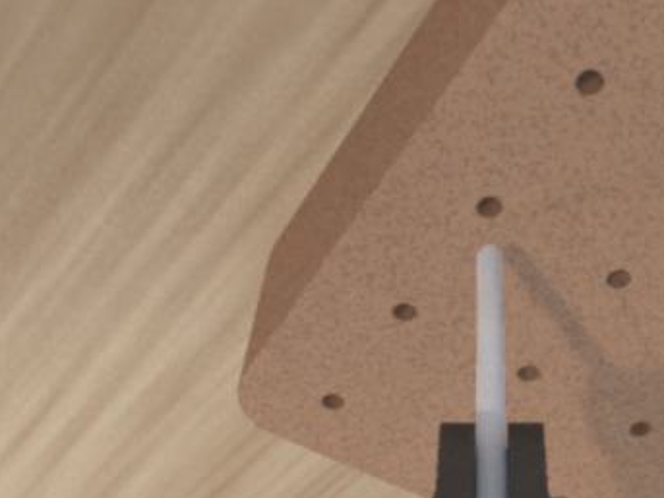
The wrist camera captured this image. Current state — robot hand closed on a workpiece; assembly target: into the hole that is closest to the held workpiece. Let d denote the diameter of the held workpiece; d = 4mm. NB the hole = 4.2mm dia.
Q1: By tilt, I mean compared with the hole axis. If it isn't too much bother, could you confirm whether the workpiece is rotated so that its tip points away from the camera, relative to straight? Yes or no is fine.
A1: Yes
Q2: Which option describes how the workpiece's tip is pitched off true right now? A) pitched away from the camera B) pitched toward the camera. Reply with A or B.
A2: A
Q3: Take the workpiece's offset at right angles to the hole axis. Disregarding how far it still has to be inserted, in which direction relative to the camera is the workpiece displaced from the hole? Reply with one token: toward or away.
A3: away
